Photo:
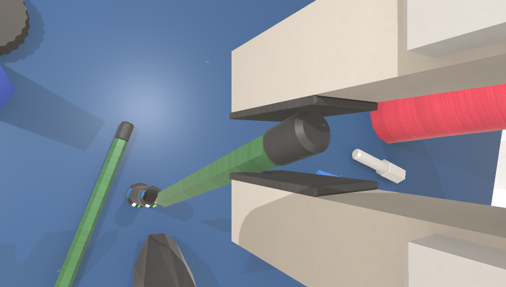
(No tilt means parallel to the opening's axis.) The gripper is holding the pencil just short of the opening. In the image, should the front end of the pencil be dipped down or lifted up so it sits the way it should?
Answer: up
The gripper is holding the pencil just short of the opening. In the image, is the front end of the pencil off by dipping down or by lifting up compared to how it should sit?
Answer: down
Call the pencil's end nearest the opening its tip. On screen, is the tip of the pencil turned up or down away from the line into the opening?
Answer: down
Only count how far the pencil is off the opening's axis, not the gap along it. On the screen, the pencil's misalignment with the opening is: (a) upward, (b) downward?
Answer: (b) downward
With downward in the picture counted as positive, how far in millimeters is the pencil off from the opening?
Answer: +2.5 mm
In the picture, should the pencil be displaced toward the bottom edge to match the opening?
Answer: No
